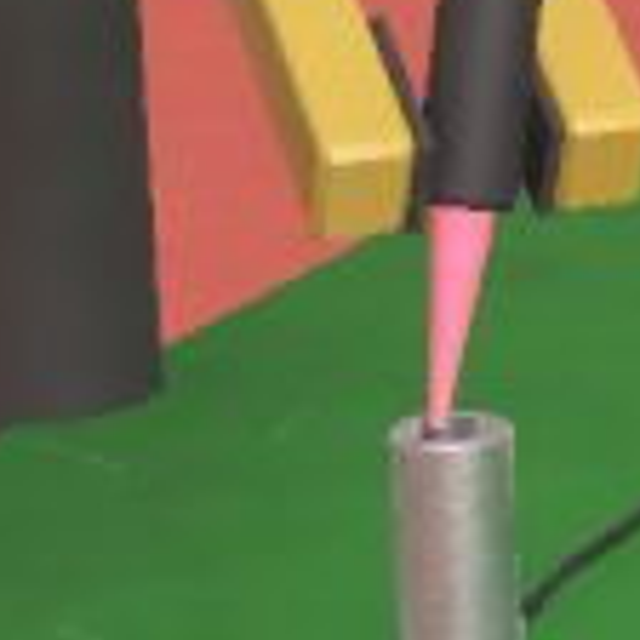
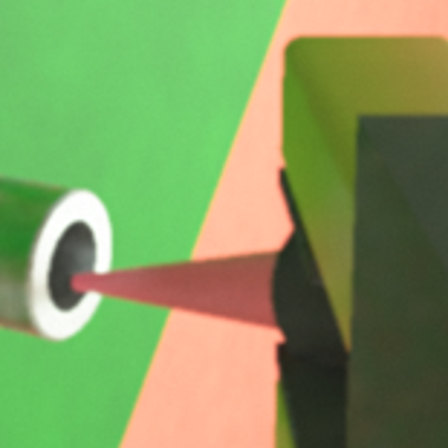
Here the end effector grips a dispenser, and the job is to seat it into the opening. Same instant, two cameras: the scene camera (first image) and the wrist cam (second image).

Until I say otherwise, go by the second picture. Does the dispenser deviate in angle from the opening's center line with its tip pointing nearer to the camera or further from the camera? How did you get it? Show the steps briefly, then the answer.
If it were straight, the dispenser would be seen about 60° from end-on
It's seen about 48° from end-on
Its back end leans 60 - 48 = 12° nearer to the camera, so its tip points further from the camera
=> Further

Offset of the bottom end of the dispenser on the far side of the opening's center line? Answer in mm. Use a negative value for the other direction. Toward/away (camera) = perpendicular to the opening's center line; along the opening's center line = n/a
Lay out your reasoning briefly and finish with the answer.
The second picture: tip at [77, 282], opening at [73, 265]
The first picture: tip at [437, 428], opening at [450, 428]
Let g be the gap along the axis, d the offset away from the second picture's camera, and s the offset downward in the second picture
s ≈ 1.4 mm
In the second picture it looks 0.8 mm out along the axis: 0.86 g + 0.51 d = 0.8
In the first picture it looks 0.1 mm out along the axis: 0.95 g - 0.3 d + 0.05 s = 0.1
Solving: g = 0.3 mm, d = 1.0 mm
=> +1.0

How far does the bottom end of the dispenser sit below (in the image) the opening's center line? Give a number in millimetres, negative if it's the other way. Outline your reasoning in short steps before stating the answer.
Tip at [77, 282], opening at [73, 265]
Gap along the axis ≈ 0.3 mm
Pushed straight in, it lands at [74, 281]
Its miss has a component of 15.1 px toward the bottom of the picture
Scale that way ≈ 10.69 px/mm
Offset = 15.1 / 10.69 = 1.4 mm
=> +1.4

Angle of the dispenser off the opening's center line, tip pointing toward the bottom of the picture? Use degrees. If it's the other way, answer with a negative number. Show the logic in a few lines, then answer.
Tip at [77, 282]
20 mm back along its center line: [249, 288]
If it were straight, that would be at [268, 325]
The difference has a component of 32.3 px toward the top of the picture
At about 11.62 px/mm, that's 32.3 / 11.62 = 2.8 mm
Its back end leans asin(2.8 / 20) = 8° that way, so its tip points toward the bottom of the picture
=> +8
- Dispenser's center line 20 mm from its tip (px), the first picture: [458, 255]
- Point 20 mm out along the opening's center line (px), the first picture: [442, 260]
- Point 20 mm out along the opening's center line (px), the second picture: [263, 308]
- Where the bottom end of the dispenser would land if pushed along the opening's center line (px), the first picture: [437, 430]

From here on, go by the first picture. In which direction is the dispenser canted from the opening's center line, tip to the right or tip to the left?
Left

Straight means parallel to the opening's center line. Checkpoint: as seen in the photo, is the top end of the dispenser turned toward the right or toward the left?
right
